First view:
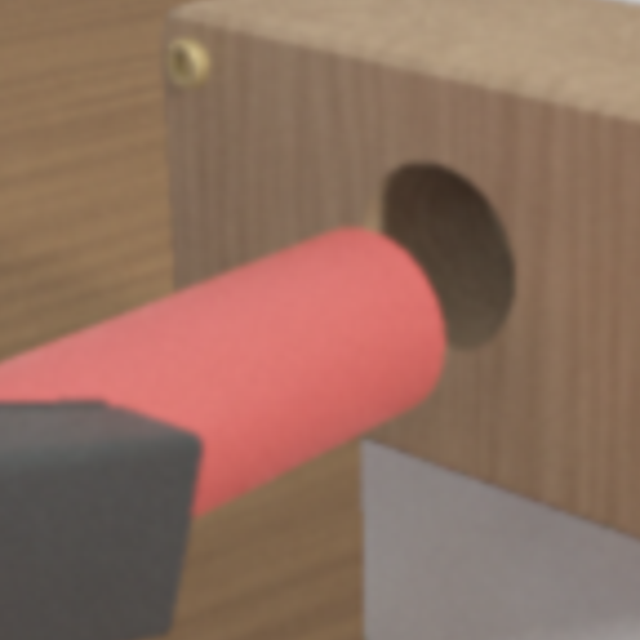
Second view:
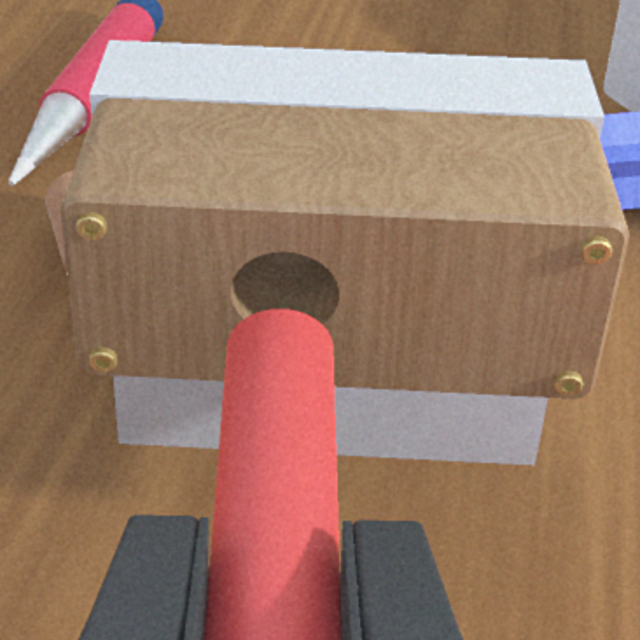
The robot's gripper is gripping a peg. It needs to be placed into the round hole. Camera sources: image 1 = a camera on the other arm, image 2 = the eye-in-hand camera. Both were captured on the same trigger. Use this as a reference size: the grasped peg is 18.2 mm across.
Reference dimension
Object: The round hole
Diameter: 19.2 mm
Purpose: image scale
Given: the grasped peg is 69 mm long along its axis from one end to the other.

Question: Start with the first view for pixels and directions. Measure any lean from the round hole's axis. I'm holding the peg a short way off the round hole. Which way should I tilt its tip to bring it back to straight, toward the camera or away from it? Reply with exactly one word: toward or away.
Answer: toward

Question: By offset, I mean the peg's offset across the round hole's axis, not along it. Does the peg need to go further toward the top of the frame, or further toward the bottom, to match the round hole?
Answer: Further toward the top

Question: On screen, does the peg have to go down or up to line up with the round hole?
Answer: Up

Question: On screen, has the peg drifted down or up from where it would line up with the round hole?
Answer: Down

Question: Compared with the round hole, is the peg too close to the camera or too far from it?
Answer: Too far

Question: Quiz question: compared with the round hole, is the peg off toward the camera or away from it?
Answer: Away from it

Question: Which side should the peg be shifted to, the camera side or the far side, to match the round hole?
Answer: The camera side, 2.1 mm.
